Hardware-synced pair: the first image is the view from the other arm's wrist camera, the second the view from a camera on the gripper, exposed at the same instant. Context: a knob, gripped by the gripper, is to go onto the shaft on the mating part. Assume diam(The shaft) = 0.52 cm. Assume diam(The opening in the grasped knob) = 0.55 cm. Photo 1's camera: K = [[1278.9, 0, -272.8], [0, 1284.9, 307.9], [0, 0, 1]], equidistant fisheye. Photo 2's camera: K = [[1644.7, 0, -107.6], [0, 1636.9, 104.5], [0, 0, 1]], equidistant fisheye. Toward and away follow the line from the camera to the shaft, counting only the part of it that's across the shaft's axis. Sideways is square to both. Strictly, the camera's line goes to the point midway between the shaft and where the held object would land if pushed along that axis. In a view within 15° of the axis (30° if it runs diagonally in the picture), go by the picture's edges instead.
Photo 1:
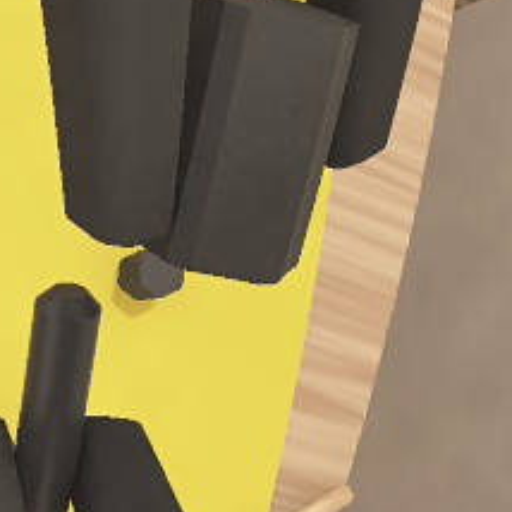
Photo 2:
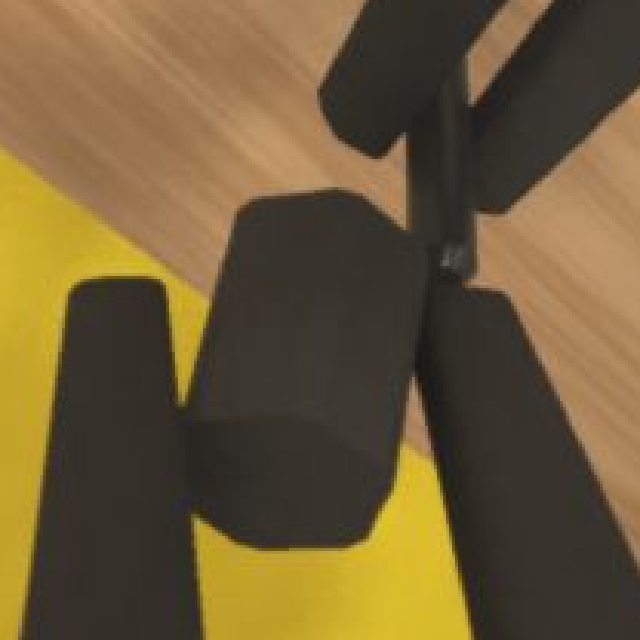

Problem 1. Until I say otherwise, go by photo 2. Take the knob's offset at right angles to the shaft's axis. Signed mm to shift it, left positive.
-8 mm
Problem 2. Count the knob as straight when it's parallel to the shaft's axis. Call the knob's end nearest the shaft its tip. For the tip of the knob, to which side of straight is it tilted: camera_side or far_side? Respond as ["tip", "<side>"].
["tip", "far_side"]
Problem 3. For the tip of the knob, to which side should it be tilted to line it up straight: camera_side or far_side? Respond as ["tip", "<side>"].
["tip", "camera_side"]
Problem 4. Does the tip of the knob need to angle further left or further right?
Further left
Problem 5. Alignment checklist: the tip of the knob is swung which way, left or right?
right
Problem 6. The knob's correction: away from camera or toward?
Away from the camera.
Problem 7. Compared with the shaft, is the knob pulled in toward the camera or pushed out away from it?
Pulled in
